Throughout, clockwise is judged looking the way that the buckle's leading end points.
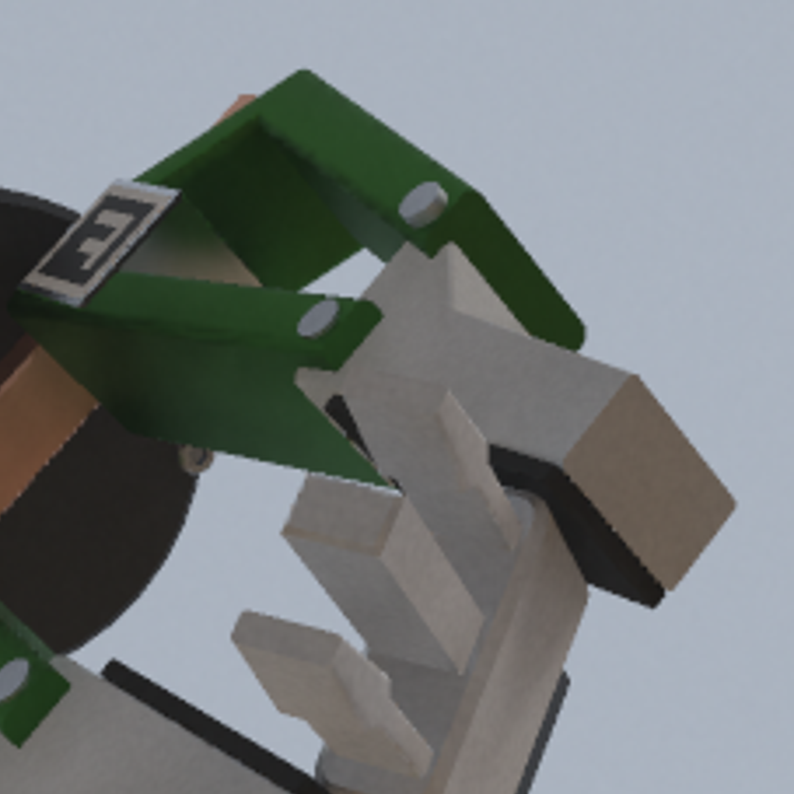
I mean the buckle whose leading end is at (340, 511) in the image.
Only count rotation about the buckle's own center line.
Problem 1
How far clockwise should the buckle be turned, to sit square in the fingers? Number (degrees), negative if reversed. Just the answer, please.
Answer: -17.2

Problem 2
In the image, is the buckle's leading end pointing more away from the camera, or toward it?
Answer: toward

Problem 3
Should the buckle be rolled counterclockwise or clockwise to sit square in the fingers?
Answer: counterclockwise
